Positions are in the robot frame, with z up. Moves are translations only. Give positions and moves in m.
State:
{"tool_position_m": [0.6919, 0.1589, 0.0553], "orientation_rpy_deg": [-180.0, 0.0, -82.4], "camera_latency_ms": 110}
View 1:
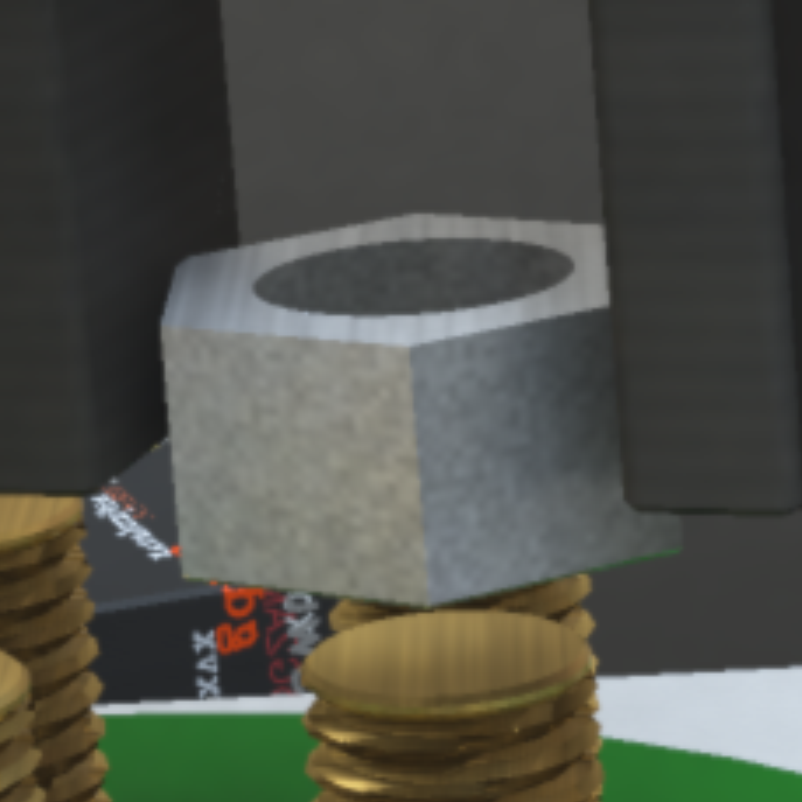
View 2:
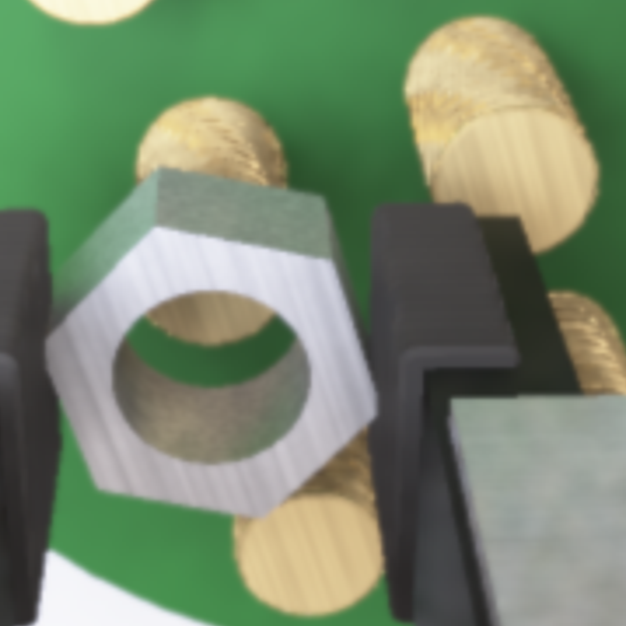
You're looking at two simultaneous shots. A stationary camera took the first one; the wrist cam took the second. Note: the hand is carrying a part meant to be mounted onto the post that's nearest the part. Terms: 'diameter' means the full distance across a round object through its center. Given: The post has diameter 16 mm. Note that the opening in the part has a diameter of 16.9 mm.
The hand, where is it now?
[0.6919, 0.1589, 0.0553]
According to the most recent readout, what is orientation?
[-180.0, 0.0, -82.4]
